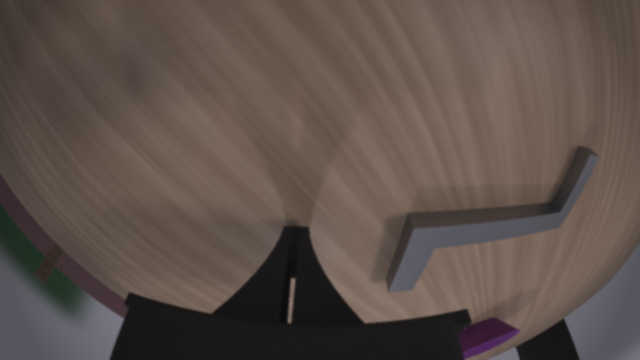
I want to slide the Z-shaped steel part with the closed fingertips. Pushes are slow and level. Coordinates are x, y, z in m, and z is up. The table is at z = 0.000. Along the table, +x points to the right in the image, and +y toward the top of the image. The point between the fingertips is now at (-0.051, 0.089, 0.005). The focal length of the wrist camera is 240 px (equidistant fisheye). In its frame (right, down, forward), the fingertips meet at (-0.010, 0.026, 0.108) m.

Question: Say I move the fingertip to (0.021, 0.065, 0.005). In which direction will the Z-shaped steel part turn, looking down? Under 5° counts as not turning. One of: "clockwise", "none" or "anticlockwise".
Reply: anticlockwise
